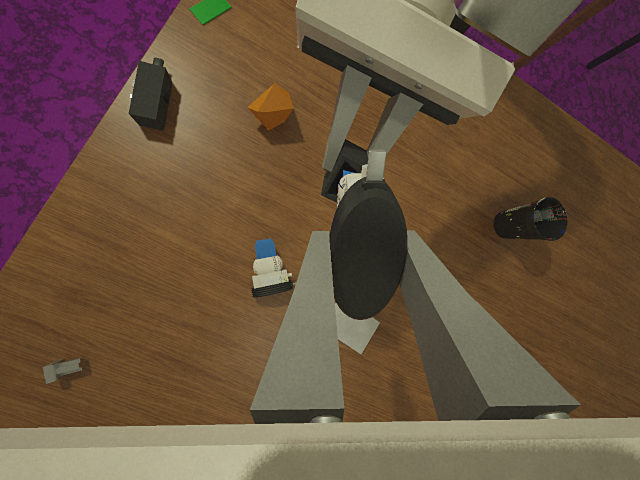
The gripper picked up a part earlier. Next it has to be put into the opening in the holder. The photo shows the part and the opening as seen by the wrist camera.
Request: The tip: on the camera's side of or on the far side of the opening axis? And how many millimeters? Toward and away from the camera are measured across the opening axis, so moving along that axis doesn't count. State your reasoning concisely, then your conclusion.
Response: Tip at [352, 188], opening at [344, 182]
Gap along the axis ≈ 28.2 mm
Pushed straight in, it lands at [352, 169]
Its miss has a component of 13.6 px towards the camera
Scale that way ≈ 1.37 px/mm
Offset = 13.6 / 1.37 = 9.9 mm
Answer: camera's side, 9.9 mm
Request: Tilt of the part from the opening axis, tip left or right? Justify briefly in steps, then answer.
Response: Tip at [352, 188]
50 mm back along its center line: [360, 231]
If it were straight, that would be at [352, 241]
The difference has a component of 7.0 px right
At about 2.32 px/mm, that's 7.0 / 2.32 = 3.0 mm
Its tail end leans asin(3.0 / 50) = 3° that way, so its tip points left
Answer: left
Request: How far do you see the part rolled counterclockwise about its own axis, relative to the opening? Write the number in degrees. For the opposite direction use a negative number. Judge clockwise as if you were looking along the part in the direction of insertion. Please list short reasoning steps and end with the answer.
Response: Across its tip, its midline runs from [344, 188] to [360, 188]
Matched to the opening, that would run from [345, 185] to [359, 192]
So it's rolled about 26° counterclockwise
Answer: 26
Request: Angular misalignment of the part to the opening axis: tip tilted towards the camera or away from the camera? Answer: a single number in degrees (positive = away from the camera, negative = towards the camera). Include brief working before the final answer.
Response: Tip at [352, 188]
50 mm back along its center line: [360, 231]
If it were straight, that would be at [352, 241]
The difference has a component of 9.7 px towards the camera
At about 1.83 px/mm, that's 9.7 / 1.83 = 5.3 mm
Its tail end leans asin(5.3 / 50) = 6° that way, so its tip points away from the camera
Answer: 6
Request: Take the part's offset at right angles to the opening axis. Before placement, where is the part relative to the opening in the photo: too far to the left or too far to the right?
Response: It's too far to the right.
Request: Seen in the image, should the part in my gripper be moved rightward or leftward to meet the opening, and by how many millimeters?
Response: Leftward, 5.4 mm
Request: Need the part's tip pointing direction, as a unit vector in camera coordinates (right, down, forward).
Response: [0.03, -0.53, 0.85]
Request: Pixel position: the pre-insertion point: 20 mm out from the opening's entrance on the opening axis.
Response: [343, 196]
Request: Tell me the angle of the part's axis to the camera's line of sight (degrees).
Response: 22 degrees
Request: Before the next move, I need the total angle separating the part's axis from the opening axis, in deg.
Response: 7 degrees
